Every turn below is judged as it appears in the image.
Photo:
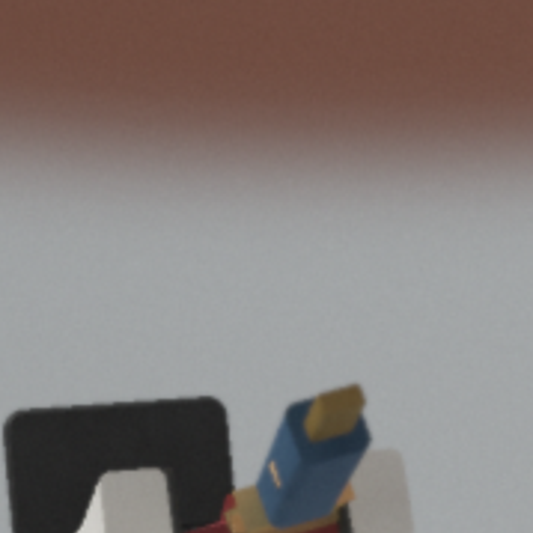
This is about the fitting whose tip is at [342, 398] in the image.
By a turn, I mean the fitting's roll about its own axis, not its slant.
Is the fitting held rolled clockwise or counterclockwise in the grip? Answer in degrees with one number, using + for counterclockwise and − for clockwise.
11
